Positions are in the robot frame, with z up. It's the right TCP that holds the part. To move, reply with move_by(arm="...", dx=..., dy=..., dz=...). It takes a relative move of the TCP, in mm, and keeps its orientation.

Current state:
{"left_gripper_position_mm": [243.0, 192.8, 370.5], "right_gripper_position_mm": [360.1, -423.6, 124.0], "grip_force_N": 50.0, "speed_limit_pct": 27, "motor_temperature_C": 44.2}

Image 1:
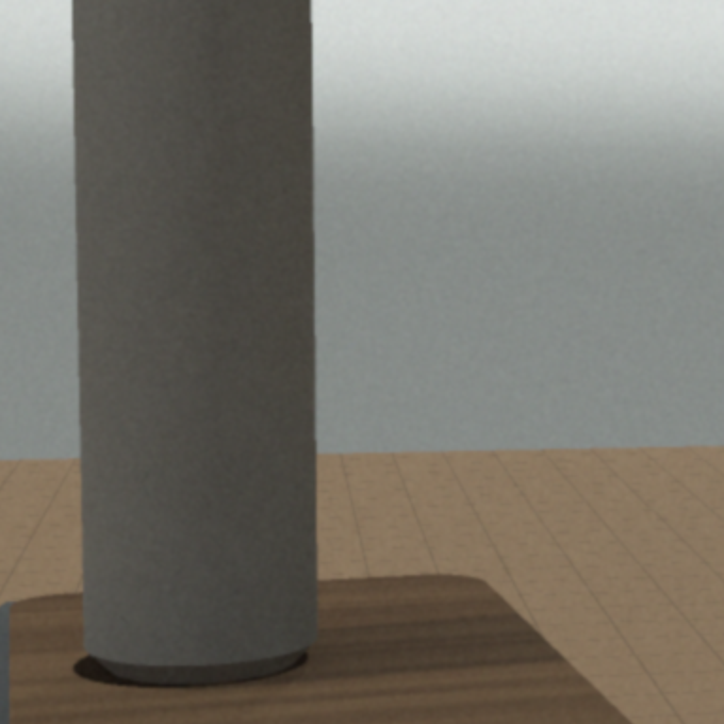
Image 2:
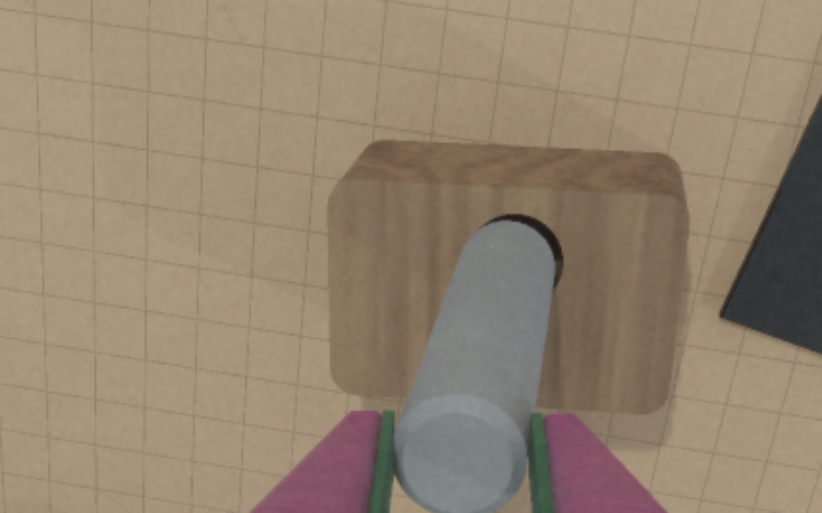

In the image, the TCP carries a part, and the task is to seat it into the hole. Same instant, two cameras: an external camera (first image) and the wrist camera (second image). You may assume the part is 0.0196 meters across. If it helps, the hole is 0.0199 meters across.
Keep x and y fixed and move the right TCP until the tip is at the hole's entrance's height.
move_by(arm="right", dx=0.0, dy=0.0, dz=-0.1)

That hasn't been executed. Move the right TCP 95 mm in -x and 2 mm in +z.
move_by(arm="right", dx=-95.0, dy=0.0, dz=2.0)
